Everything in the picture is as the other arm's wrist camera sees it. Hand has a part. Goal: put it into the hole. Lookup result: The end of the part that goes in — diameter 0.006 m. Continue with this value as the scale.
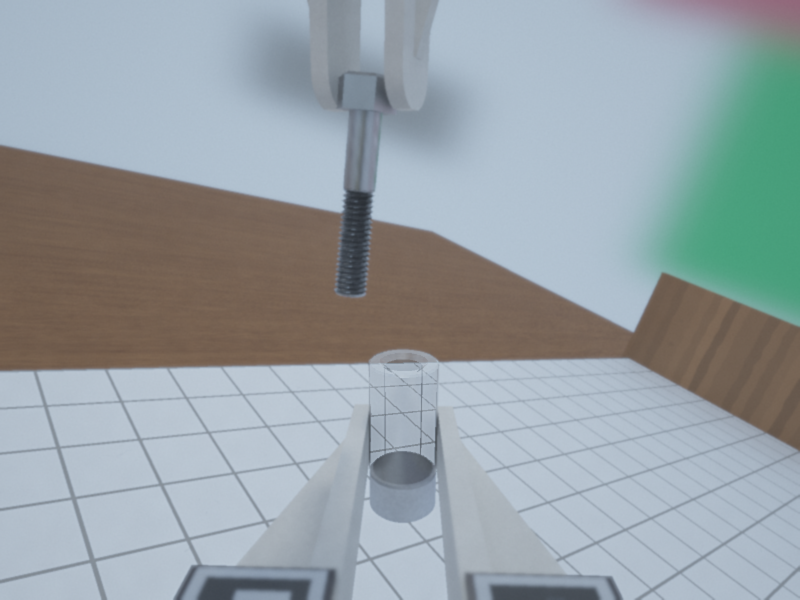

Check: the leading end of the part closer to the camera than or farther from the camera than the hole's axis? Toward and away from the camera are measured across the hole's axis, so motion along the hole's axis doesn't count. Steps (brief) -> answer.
Tip at [350, 293], hole at [403, 361]
Gap along the axis ≈ 14.4 mm
Pushed straight in, it lands at [351, 365]
Its miss has a component of 3.9 px closer to the camera
Scale that way ≈ 1.97 px/mm
Offset = 3.9 / 1.97 = 2.0 mm
Answer: Closer
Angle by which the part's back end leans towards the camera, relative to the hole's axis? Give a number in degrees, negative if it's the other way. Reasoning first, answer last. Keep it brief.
If it were straight, the part would be seen about 75° from end-on
It's seen about 76° from end-on
Its back end leans 76 - 75 = 1° farther from the camera, so its tip points closer to the camera
Answer: -1
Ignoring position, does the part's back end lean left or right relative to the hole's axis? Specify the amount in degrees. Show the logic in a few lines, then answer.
Tip at [350, 293]
30 mm back along its center line: [364, 125]
If it were straight, that would be at [346, 124]
The difference has a component of 17.5 px right
At about 5.84 px/mm, that's 17.5 / 5.84 = 3.0 mm
Its back end leans asin(3.0 / 30) = 6° that way, so its tip points left
Answer: Right, 6 degrees
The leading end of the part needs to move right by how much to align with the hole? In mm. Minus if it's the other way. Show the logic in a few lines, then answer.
Tip at [350, 293], hole at [403, 361]
Gap along the axis ≈ 14.4 mm
Pushed straight in, it lands at [351, 365]
Its miss has a component of 52.1 px left
Scale that way ≈ 5.14 px/mm
Offset = 52.1 / 5.14 = 10.1 mm
Answer: 10.1
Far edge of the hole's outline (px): [402, 354]
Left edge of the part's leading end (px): [334, 292]
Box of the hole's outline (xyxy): [384, 354, 422, 368]
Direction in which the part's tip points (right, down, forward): [-0.10, 0.96, 0.25]
